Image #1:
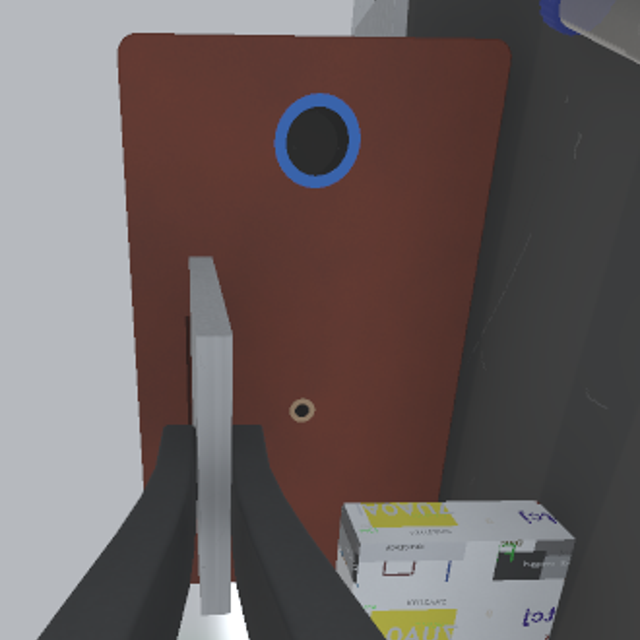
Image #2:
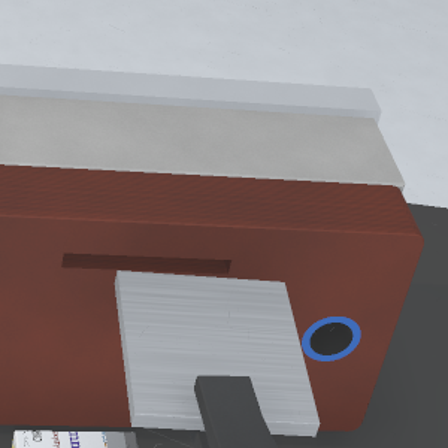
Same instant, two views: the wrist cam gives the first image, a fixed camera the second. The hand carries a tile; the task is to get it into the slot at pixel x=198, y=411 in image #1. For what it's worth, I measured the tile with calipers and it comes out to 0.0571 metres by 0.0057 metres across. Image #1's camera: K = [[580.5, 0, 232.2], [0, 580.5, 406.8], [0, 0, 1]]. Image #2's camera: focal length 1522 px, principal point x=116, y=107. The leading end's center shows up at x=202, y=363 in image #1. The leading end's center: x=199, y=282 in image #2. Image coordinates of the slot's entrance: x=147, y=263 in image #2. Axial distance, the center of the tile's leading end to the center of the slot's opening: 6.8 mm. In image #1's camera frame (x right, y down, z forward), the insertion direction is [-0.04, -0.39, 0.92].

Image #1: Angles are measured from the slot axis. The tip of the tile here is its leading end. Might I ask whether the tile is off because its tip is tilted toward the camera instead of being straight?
Yes
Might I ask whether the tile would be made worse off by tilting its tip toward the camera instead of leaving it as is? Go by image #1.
Yes
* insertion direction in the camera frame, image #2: [-0.13, -0.56, 0.82]
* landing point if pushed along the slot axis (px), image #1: x=202, y=355
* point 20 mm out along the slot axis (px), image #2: x=156, y=303
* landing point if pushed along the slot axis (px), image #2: x=196, y=269
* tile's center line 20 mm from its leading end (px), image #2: x=207, y=324
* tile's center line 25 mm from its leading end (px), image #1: x=206, y=401
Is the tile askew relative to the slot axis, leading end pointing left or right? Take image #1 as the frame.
left
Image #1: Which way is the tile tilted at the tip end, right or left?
Left
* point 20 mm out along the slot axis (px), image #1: x=197, y=441
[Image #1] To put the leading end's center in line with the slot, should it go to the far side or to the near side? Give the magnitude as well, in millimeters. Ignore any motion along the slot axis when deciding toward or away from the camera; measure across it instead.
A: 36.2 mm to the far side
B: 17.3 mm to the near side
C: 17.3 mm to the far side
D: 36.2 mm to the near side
C
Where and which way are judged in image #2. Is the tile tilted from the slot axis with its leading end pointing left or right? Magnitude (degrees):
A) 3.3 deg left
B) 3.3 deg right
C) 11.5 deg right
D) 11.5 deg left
B
